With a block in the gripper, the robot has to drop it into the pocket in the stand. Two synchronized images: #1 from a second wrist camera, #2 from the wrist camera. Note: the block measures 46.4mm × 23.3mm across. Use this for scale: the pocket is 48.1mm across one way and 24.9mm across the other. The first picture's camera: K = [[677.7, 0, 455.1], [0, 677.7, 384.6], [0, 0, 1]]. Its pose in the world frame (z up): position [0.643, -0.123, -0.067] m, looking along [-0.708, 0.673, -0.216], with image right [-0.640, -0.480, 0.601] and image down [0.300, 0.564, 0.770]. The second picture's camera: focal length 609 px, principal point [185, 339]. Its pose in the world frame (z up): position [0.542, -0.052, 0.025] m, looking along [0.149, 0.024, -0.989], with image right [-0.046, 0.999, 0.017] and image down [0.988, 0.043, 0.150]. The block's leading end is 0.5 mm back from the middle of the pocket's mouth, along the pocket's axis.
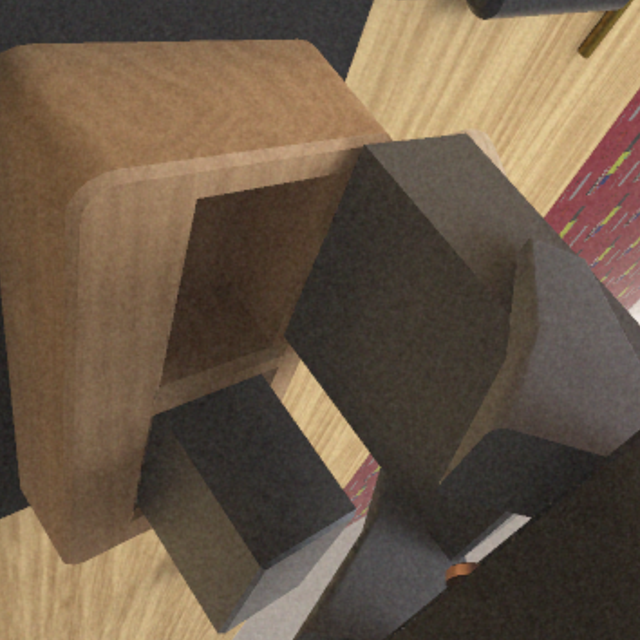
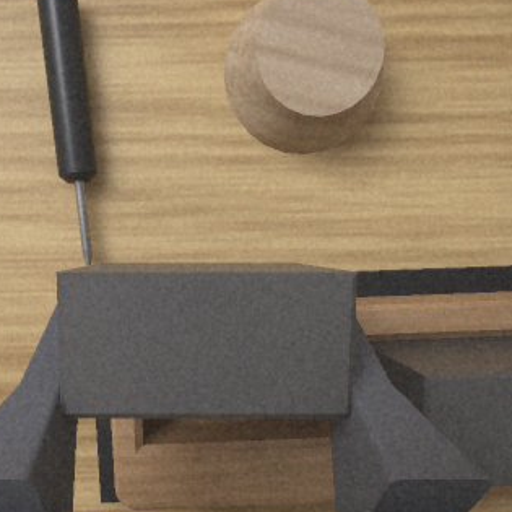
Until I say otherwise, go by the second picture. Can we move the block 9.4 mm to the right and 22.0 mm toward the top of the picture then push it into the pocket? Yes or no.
No. That move goes the wrong way. Roll the block 2° anticlockwise, as seen from its rear end. Move the block 9.4 mm to the right and 22.0 mm toward the bottom of the picture. Then slide it straight in.
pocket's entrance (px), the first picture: [249, 296]
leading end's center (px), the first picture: [365, 237]
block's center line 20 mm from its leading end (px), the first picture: [430, 317]
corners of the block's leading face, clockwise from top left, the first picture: [363, 144], [457, 134], [367, 301], [286, 327]
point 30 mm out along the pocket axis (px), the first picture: [347, 432]
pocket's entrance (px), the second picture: [235, 396]
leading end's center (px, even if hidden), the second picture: [198, 310]
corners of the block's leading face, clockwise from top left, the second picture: [107, 266], [290, 266], [288, 352], [109, 352]
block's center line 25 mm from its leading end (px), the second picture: [201, 322]
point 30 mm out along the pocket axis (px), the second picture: [250, 431]
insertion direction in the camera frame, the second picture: [-0.02, -0.15, 0.99]
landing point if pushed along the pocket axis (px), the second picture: [198, 309]
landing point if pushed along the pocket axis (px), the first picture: [364, 235]
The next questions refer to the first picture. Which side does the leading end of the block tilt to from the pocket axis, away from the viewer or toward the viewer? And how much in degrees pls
1° away
